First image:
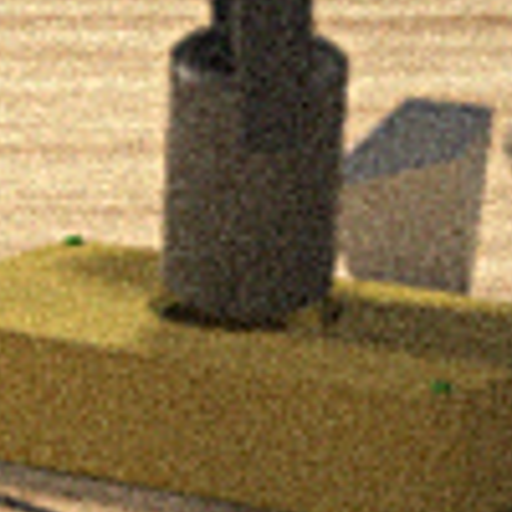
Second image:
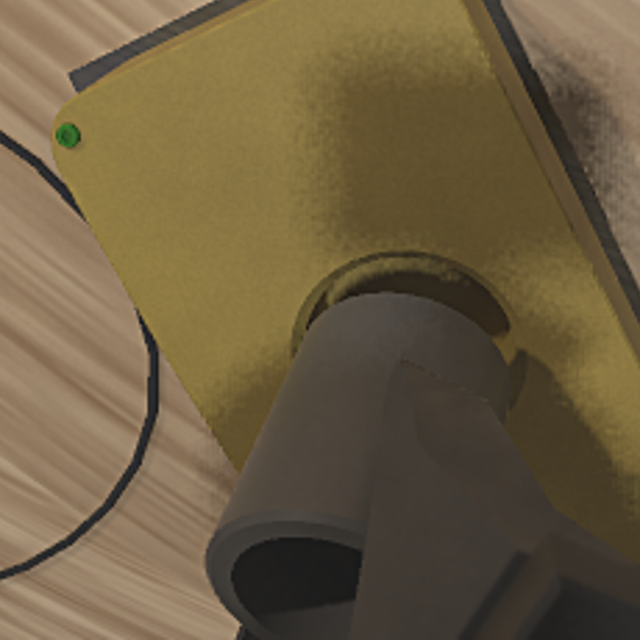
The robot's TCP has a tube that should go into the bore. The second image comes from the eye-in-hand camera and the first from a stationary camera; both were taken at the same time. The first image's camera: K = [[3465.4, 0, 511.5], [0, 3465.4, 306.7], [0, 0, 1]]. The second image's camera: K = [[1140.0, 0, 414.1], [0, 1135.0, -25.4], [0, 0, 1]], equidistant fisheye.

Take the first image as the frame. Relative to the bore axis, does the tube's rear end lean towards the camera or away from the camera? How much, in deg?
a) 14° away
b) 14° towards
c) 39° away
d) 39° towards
b
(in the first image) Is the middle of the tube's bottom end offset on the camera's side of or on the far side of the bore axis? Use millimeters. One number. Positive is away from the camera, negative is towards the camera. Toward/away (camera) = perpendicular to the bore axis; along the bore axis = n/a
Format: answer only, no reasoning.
0.0
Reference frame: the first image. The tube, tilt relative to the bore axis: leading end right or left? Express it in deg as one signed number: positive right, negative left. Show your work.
Leading end at (247, 274)
20 mm back along its center line: (252, 184)
If it were straight, that would be at (250, 176)
The difference has a component of 3.0 px right
At about 5.1 px/mm, that's 3.0 / 5.1 = 0.6 mm
Its rear end leans asin(0.6 / 20) = 2° that way, so its leading end points left
Answer: -2
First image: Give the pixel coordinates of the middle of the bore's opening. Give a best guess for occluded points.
(247, 308)
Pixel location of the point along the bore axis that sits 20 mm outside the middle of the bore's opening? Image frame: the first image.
(249, 209)
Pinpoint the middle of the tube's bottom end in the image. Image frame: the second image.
(403, 377)
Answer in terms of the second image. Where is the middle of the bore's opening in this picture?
(408, 358)
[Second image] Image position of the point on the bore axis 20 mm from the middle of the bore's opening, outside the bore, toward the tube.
(395, 418)
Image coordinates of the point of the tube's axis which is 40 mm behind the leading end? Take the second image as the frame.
(342, 560)
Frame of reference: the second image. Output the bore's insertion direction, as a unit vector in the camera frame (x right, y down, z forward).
[0.09, -0.15, 0.98]
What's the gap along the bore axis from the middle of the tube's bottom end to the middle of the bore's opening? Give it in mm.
6.8 mm
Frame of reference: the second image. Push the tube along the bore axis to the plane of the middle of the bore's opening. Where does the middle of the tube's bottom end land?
(408, 358)
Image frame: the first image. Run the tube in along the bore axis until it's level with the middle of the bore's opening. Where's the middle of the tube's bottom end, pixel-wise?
(247, 308)
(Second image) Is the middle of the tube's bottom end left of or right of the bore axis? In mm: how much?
0.0 mm
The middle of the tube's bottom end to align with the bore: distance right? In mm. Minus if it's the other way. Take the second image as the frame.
0.0
